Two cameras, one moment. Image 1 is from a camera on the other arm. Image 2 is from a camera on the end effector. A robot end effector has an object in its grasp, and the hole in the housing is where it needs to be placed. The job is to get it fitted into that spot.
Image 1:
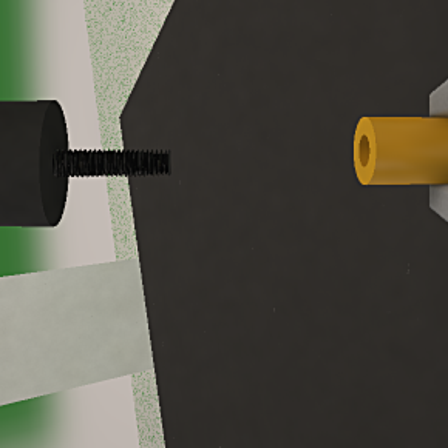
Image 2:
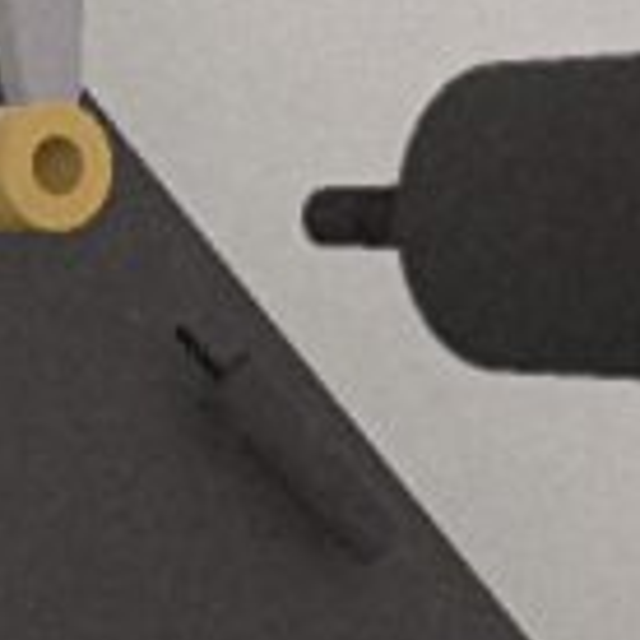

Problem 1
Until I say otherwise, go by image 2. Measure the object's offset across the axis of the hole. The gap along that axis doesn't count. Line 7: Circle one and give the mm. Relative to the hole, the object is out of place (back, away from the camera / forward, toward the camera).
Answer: Back, away from the camera, 3.7 mm
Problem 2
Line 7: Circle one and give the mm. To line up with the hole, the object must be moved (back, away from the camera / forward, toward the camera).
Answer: Forward, toward the camera, 3.7 mm
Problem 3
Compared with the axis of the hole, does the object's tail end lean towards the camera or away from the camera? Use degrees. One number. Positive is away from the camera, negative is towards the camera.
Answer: 0
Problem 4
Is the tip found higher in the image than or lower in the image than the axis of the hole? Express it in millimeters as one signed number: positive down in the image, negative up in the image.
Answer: 6.1
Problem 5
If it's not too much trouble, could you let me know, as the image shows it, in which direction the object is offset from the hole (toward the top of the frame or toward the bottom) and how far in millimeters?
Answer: Toward the bottom of the frame, 6.1 mm
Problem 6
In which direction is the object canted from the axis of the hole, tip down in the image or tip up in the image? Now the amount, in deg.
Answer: 0°
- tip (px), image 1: [170, 162]
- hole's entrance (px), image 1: [364, 150]
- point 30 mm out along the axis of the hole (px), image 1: [222, 150]
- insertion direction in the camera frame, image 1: [0.99, 0.00, 0.16]
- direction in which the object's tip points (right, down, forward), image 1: [0.99, 0.00, 0.16]
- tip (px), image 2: [323, 217]
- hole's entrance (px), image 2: [58, 165]
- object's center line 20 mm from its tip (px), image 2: [480, 216]
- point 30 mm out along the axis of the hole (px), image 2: [222, 156]
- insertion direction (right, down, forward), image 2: [-0.62, 0.03, 0.78]
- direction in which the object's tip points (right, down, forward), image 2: [-0.62, 0.03, 0.78]
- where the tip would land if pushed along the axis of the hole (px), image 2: [87, 218]
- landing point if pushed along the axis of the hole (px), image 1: [354, 162]
